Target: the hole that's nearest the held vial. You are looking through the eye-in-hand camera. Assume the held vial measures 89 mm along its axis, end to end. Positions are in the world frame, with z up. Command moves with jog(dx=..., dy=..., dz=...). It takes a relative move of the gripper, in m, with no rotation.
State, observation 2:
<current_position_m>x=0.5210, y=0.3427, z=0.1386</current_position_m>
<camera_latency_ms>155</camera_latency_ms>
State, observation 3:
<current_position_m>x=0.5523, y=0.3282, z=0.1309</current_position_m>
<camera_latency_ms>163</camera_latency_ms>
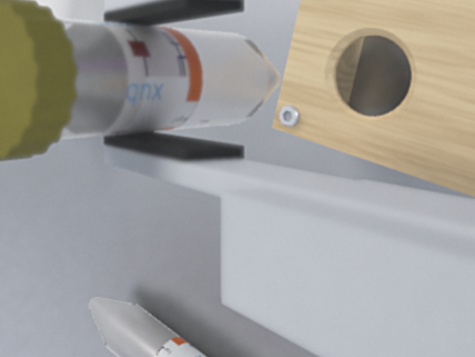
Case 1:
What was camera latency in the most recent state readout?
163 ms

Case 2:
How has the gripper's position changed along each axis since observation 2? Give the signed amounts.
x=0.0313, y=-0.0145, z=-0.0077

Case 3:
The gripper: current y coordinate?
0.3282
